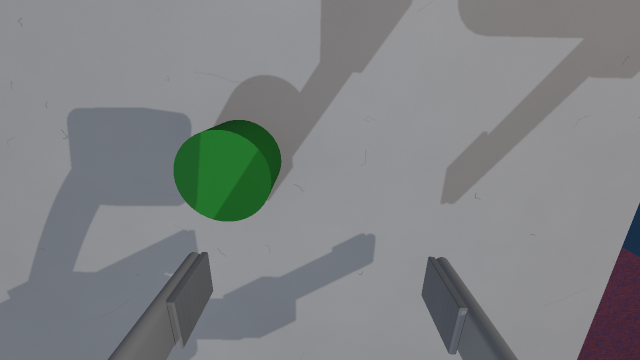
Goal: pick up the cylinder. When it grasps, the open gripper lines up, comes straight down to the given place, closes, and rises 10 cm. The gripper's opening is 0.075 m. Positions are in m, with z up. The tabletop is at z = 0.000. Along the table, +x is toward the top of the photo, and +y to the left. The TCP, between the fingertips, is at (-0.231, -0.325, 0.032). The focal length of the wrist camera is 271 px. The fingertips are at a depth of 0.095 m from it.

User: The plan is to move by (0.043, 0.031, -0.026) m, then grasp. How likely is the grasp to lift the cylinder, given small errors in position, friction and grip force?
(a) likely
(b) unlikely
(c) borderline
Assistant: a
